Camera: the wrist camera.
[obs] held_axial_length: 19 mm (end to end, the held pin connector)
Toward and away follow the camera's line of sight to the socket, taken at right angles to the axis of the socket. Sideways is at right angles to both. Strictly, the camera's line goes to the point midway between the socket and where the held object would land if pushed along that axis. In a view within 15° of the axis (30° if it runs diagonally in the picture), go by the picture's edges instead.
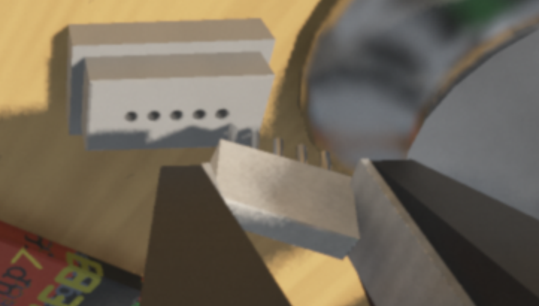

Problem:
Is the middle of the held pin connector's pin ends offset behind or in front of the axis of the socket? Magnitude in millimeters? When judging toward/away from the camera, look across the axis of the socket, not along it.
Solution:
Behind, 10.4 mm
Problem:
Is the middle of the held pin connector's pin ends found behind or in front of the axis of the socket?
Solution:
Behind
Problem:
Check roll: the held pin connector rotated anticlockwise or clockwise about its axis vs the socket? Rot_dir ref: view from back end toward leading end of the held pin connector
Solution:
Clockwise
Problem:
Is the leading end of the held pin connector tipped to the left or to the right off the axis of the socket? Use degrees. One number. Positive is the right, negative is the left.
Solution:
+16.6
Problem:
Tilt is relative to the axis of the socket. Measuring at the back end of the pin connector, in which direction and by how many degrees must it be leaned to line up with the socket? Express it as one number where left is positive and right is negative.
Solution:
-16.6°
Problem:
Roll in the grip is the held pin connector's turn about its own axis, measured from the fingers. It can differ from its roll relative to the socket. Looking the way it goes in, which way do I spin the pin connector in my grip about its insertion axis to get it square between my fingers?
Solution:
Counterclockwise
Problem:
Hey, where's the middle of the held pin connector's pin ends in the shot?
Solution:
[278, 141]
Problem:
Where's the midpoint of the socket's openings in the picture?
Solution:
[176, 116]
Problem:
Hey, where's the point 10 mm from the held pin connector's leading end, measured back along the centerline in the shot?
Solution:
[278, 183]
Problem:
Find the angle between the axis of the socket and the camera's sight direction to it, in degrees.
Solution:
38.2°
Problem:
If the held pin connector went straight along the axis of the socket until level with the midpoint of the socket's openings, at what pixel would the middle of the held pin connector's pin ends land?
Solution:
[272, 130]
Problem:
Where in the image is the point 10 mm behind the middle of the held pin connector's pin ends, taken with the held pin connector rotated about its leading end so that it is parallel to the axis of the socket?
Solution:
[302, 184]
